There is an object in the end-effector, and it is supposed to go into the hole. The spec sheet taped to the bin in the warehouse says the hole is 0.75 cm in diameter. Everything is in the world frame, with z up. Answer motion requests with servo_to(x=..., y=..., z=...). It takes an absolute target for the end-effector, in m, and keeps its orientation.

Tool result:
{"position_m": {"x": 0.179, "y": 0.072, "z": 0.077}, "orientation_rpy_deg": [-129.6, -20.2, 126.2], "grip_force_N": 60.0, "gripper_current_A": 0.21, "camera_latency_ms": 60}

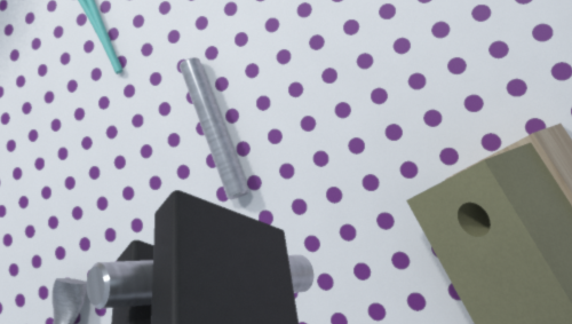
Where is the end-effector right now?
{"x": 0.179, "y": 0.072, "z": 0.077}
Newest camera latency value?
60 ms
